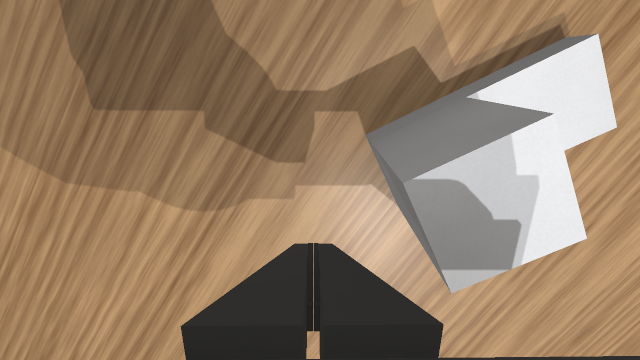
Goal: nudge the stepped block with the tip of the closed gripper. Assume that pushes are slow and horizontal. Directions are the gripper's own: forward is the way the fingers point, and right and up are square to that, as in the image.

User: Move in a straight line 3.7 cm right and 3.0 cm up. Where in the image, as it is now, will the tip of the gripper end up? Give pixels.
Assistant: (438, 165)

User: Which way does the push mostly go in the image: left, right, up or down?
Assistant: right

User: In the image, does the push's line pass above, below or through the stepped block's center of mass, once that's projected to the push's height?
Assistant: Above it

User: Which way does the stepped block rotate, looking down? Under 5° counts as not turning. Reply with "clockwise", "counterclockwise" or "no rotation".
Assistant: clockwise

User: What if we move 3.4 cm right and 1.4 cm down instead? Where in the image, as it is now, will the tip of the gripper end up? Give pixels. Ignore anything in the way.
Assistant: (413, 290)

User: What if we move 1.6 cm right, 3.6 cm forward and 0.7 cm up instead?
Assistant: (350, 194)
